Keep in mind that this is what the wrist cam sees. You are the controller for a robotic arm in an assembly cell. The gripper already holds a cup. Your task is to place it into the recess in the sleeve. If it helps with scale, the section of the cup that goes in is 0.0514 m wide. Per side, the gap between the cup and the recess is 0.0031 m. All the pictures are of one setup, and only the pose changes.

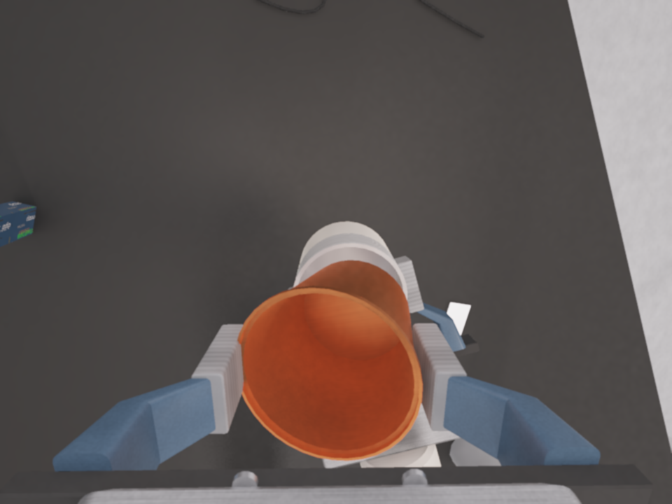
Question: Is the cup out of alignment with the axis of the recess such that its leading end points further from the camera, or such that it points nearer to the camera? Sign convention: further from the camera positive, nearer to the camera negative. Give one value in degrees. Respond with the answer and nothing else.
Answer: 3
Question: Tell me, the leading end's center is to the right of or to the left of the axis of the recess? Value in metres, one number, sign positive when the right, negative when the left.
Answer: 0.001
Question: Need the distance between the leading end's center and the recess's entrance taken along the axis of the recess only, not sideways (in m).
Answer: 0.023 m

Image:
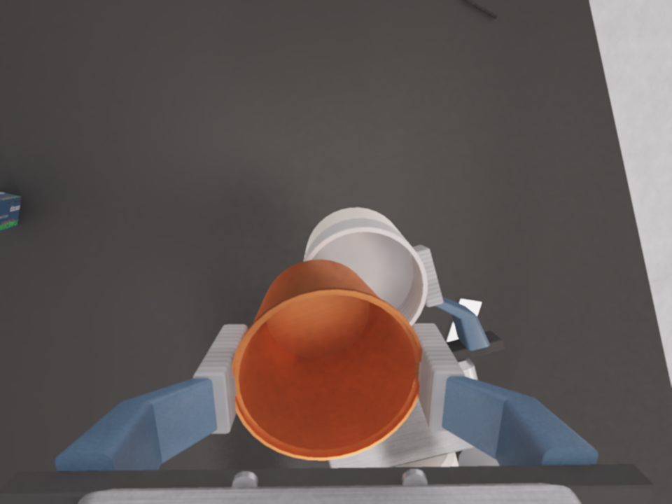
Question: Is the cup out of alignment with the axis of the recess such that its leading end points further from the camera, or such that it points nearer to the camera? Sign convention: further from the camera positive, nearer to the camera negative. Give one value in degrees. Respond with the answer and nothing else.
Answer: 0
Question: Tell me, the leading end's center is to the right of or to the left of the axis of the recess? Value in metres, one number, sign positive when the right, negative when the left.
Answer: -0.022
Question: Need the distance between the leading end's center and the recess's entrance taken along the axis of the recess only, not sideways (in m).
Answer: 0.003 m

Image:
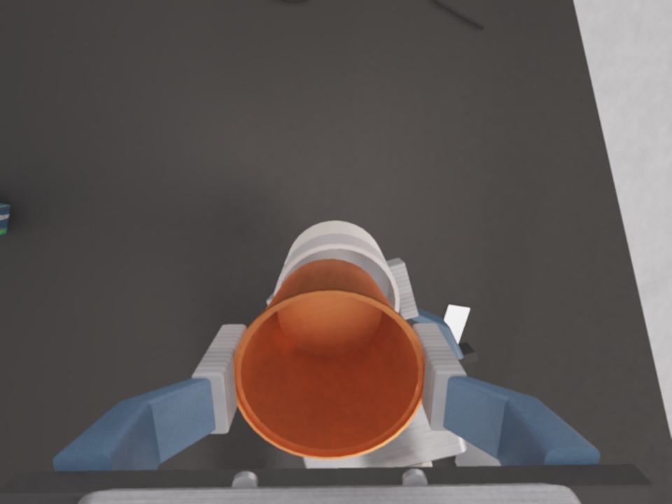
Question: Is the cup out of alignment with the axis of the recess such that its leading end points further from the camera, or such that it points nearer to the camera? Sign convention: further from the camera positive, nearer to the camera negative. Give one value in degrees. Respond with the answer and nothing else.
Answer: 0
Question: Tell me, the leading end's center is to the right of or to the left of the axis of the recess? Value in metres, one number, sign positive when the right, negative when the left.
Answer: -0.003
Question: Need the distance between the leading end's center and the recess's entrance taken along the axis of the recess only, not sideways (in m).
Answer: 0.005 m

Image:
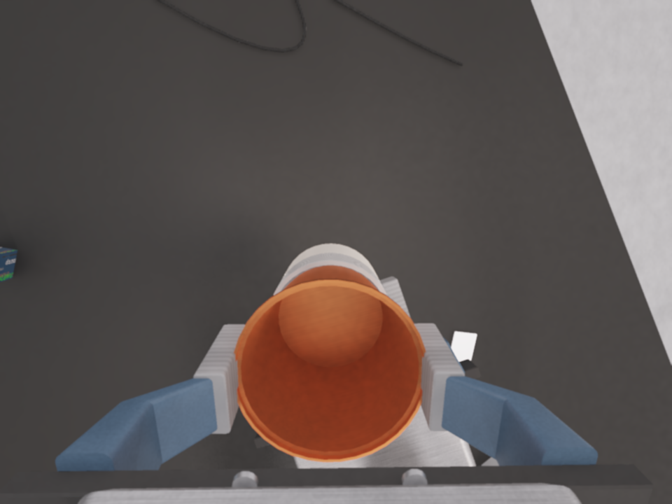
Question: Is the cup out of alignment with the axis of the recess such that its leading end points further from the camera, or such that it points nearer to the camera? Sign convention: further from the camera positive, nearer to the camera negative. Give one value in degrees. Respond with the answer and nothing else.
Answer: 0
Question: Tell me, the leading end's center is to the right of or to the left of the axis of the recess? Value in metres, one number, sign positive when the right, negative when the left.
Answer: 0.000
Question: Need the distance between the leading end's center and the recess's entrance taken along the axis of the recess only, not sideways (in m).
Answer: 0.004 m

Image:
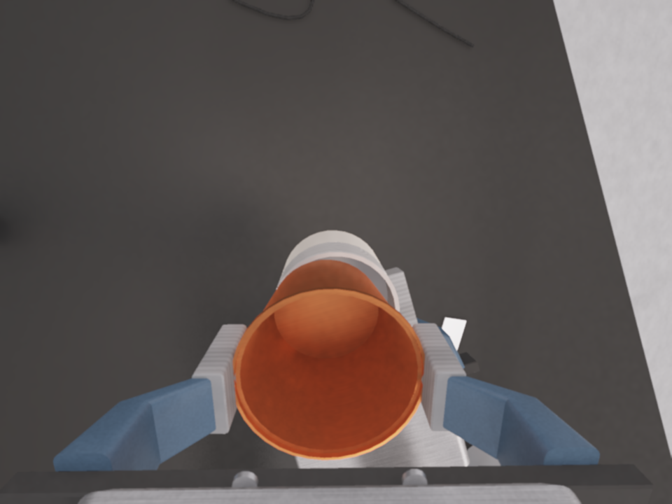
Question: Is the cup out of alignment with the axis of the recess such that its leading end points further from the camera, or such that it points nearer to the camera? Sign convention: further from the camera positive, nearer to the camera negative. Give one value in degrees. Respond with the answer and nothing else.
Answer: -2
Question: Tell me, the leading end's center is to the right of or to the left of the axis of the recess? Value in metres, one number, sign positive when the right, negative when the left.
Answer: -0.004
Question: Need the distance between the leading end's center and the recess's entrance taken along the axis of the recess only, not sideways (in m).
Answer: 0.001 m

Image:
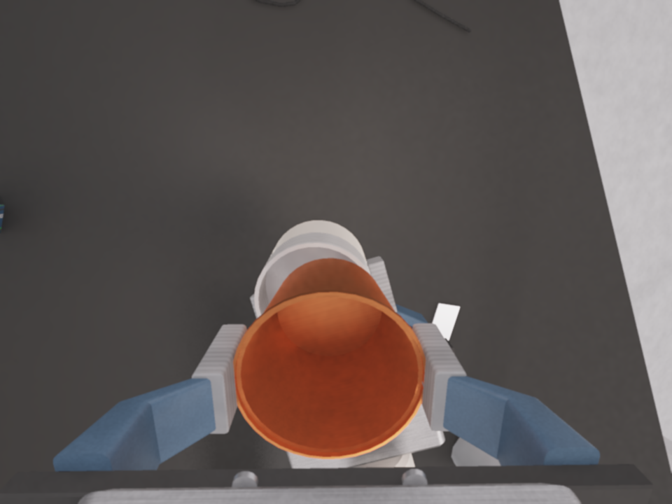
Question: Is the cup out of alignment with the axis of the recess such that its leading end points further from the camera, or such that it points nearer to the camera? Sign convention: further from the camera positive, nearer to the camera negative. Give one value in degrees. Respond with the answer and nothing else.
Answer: -1
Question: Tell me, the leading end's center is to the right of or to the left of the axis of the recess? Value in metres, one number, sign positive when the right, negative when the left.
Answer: 0.007
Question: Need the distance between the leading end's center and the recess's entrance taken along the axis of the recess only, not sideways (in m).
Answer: 0.012 m

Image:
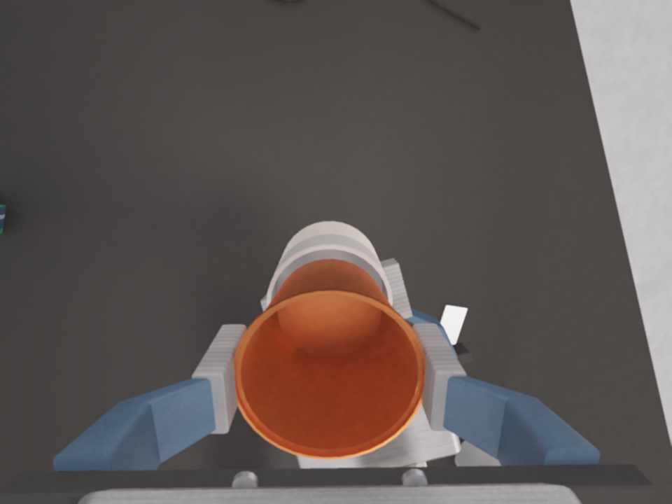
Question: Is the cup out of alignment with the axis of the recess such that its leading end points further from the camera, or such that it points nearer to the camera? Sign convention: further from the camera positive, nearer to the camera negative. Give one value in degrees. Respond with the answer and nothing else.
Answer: 0
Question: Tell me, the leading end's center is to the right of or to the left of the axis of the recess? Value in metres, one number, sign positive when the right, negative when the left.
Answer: 0.000
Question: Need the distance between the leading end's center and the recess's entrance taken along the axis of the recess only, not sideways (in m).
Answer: 0.005 m

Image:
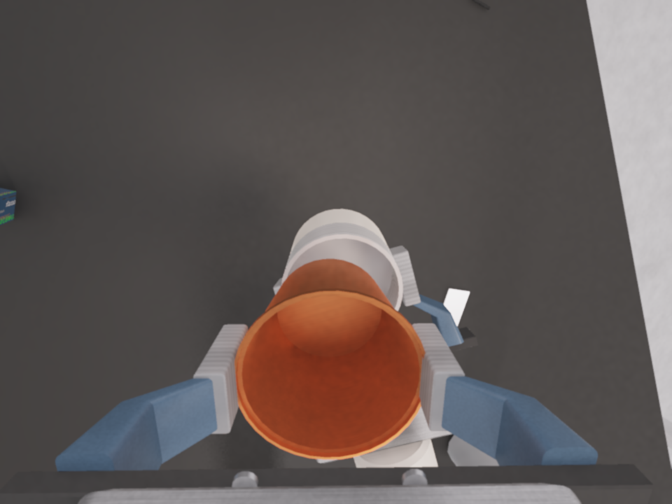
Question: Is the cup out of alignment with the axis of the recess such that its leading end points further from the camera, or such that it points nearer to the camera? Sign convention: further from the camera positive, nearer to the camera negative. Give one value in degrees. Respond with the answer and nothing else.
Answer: 3
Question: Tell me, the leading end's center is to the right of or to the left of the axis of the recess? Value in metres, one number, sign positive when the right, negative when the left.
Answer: -0.006
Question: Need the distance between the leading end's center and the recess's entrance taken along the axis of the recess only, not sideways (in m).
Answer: 0.012 m
